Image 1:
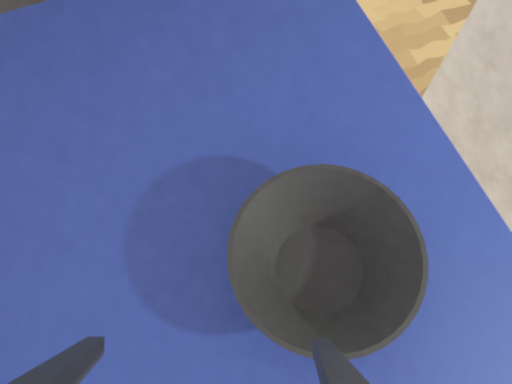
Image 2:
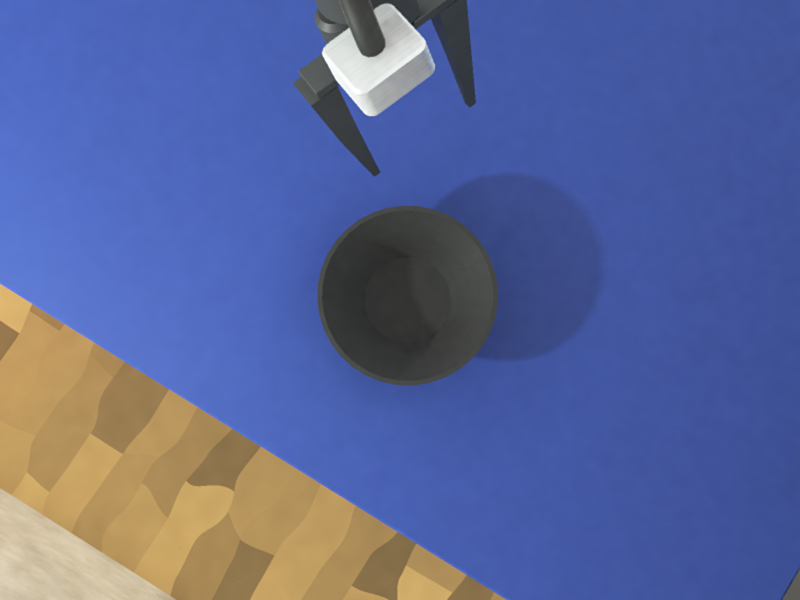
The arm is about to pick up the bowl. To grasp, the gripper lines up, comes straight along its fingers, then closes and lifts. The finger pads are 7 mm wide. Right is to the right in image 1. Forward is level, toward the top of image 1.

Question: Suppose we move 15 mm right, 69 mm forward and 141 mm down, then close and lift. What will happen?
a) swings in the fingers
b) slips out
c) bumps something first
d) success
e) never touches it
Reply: a

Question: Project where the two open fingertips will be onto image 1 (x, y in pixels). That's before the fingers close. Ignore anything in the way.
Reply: (207, 255) and (307, 256)

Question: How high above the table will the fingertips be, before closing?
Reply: 28 mm

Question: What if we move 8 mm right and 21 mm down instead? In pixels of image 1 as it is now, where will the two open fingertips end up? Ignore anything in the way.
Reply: (143, 348) and (327, 350)

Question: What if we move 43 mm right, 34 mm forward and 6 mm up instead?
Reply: (232, 242) and (430, 243)
